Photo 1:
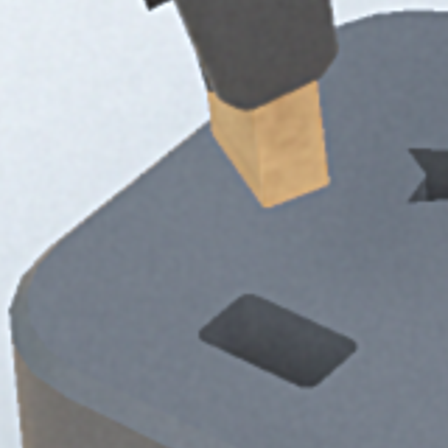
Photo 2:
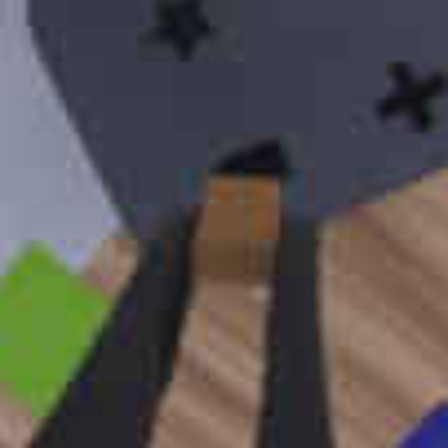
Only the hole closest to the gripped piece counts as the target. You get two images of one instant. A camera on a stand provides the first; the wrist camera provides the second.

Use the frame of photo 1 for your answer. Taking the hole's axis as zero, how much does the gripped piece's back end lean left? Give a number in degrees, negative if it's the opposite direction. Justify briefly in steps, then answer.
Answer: Leading end at (270, 157)
10 mm back along its center line: (255, 46)
If it were straight, that would be at (264, 39)
The difference has a component of 9.4 px left
At about 14.86 px/mm, that's 9.4 / 14.86 = 0.6 mm
Its back end leans asin(0.6 / 10) = 3° that way, so its leading end points right
Answer: 3
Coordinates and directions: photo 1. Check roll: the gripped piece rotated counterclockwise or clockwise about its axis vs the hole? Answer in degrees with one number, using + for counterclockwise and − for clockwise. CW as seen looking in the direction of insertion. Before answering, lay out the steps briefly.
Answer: Across its leading end, its midline runs from (237, 169) to (302, 144)
Matched to the hole, that would run from (248, 177) to (291, 136)
So it's rolled about 28° clockwise
Answer: -28
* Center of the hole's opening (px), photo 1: (277, 340)
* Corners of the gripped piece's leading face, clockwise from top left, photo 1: (210, 131), (275, 107), (331, 183), (264, 208)
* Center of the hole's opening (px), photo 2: (252, 170)
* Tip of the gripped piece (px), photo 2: (244, 195)
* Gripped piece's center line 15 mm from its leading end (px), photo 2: (238, 234)
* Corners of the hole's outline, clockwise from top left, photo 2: (210, 165), (276, 135), (294, 174), (229, 204)
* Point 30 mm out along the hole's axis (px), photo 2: (234, 220)
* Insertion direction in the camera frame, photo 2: [0.02, -0.12, 0.99]
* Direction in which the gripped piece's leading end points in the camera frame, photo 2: [-0.01, -0.20, 0.98]
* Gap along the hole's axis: 16.6 mm
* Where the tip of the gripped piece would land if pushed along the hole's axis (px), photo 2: (253, 170)
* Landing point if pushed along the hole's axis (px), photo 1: (278, 341)
